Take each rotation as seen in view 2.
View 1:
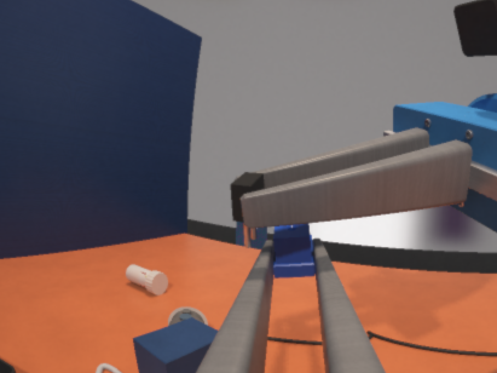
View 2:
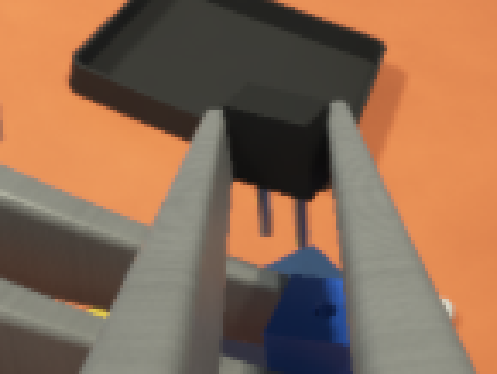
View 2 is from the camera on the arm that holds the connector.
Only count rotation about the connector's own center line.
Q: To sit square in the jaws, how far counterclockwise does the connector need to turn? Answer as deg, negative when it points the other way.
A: 29
